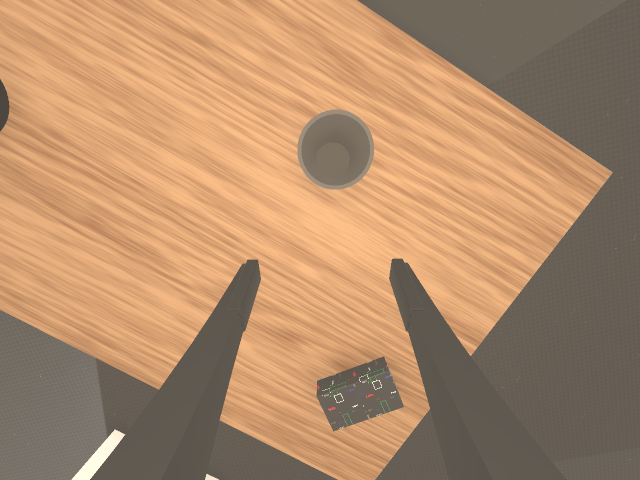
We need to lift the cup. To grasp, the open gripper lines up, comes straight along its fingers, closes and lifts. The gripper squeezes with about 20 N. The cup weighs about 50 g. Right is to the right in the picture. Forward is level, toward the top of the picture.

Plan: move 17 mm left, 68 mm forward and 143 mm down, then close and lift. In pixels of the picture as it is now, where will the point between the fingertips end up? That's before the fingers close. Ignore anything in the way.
[305, 153]

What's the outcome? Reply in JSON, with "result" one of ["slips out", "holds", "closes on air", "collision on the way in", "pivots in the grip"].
{"result": "holds"}
